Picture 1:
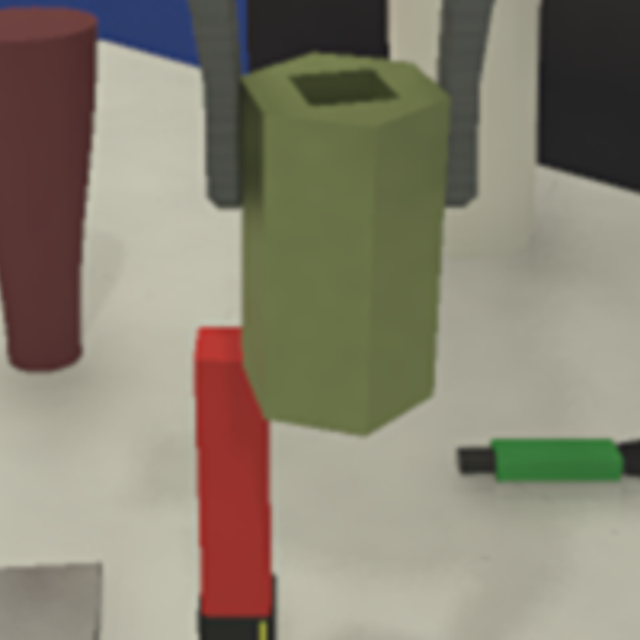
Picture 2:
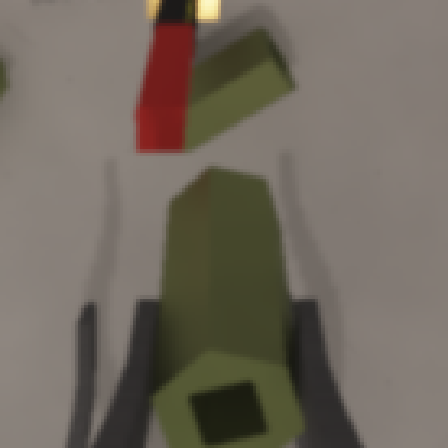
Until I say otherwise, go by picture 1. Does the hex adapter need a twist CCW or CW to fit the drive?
It needs a 14.7° twist CW.
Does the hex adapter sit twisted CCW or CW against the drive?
It sits twisted 14.7° CCW.
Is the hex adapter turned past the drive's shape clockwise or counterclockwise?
counterclockwise
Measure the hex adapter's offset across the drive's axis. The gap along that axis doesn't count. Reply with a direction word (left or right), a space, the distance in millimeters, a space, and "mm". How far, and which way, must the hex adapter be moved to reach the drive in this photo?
left 17.1 mm
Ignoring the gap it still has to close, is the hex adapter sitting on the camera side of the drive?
Yes
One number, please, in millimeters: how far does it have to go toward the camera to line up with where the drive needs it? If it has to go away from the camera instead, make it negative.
-21.0 mm
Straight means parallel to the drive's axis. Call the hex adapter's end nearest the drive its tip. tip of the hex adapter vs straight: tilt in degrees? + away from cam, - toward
+4.3°
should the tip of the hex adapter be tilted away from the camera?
no
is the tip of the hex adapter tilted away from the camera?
yes
